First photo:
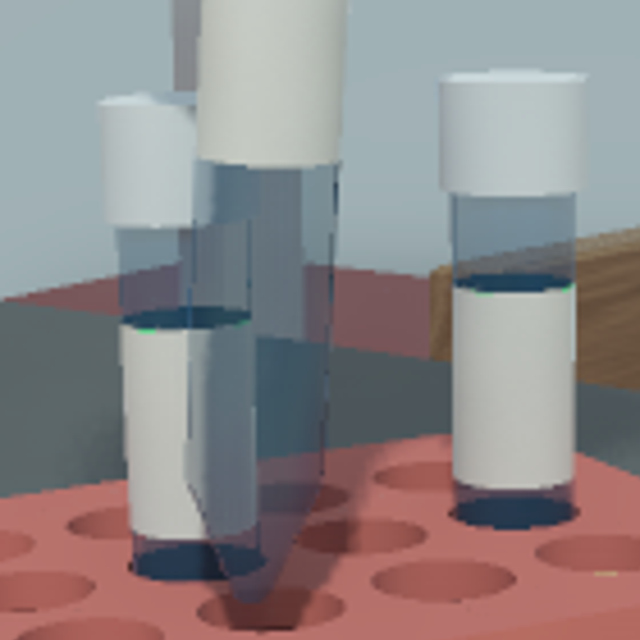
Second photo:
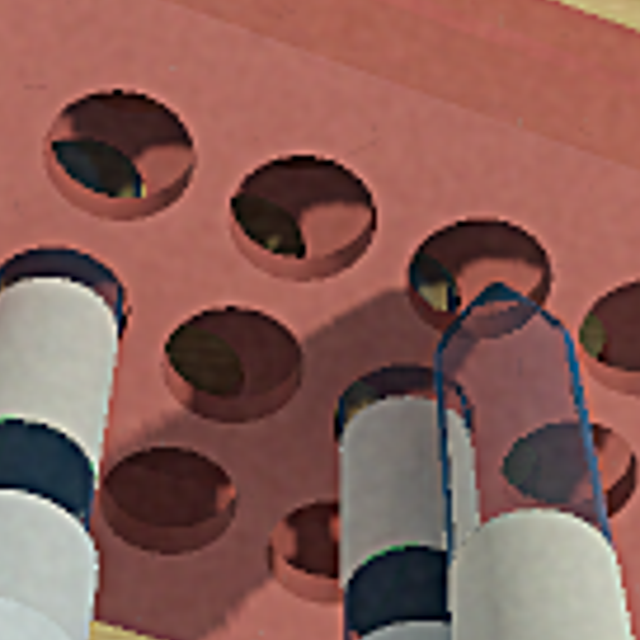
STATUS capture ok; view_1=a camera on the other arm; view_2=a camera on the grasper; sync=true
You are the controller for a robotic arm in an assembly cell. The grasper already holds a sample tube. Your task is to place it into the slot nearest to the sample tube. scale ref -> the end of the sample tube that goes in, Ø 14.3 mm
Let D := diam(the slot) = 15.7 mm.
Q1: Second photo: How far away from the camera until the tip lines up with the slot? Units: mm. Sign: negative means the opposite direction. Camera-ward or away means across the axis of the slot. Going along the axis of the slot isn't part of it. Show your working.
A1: The second photo: tip at (496,296), slot at (478,280)
The first photo: tip at (250,597), slot at (271,608)
Let g be the gap along the axis, d the offset away from the second photo's camera, and s the offset to the right in the second photo
s ≈ 1.7 mm
In the second photo it looks 2.0 mm out along the axis: 0.57 g + 0.82 d - 0.01 s = 2.0
In the first photo it looks 1.3 mm out along the axis: 0.96 g + 0.17 d - 0.24 s = 1.3
Solving: g = 1.5 mm, d = 1.4 mm
Answer: -1.4
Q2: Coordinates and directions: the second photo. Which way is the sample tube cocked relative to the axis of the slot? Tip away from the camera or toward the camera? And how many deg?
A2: away, 4°
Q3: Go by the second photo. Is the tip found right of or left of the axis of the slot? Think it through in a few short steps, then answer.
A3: Tip at (496,296), slot at (478,280)
Gap along the axis ≈ 1.6 mm
Pushed straight in, it lands at (495,288)
Its miss has a component of 15.4 px right
Scale that way ≈ 9.31 px/mm
Offset = 15.4 / 9.31 = 1.7 mm
Answer: right
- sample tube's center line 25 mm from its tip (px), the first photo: (258,363)
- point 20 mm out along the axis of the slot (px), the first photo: (264,422)
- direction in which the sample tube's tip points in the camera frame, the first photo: [-0.07, 0.91, 0.40]
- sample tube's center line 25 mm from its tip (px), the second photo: (514,433)
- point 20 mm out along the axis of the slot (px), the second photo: (494,397)
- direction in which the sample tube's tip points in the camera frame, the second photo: [0.01, -0.36, 0.93]
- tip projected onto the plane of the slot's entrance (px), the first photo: (251,611)
